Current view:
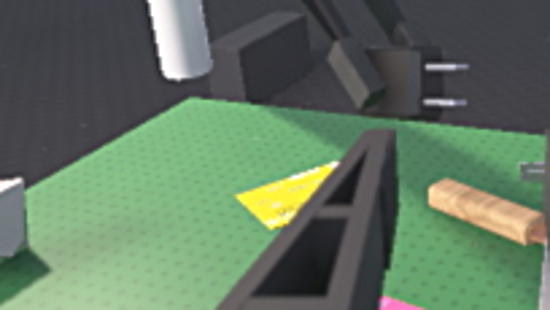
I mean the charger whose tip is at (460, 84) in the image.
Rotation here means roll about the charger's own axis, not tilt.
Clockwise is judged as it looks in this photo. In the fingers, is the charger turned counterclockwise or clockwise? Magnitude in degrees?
Clockwise, 17°
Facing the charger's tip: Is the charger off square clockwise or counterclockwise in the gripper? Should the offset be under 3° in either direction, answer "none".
Clockwise
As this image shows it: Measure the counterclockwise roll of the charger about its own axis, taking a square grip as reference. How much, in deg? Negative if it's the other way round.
-17
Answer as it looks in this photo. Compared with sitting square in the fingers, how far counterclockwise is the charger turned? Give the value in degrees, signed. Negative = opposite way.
-17
